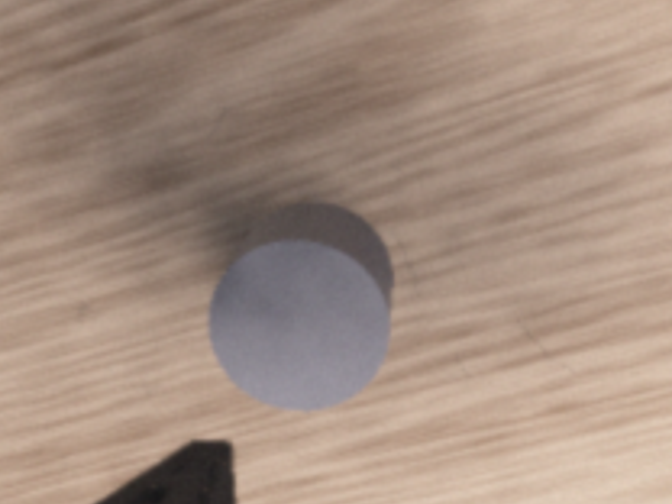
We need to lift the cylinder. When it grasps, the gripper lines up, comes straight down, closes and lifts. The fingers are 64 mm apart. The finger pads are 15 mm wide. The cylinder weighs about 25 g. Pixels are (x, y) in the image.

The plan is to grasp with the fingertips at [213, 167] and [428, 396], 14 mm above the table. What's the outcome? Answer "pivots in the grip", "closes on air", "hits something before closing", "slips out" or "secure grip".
secure grip
